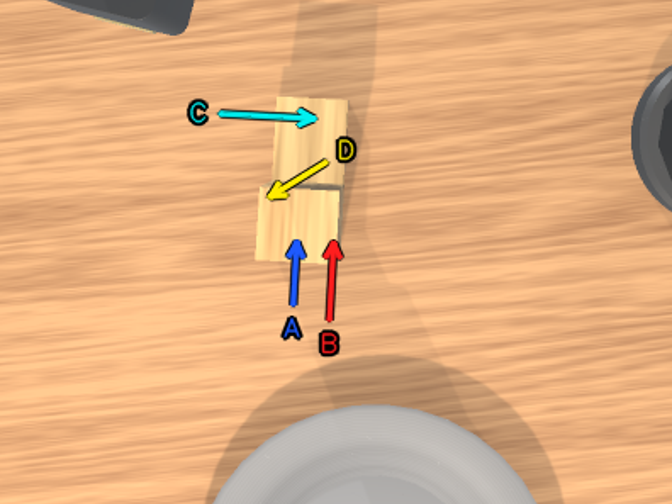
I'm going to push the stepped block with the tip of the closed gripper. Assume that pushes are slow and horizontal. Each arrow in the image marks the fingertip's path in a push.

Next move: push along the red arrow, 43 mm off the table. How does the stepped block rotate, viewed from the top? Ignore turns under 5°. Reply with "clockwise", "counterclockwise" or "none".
counterclockwise
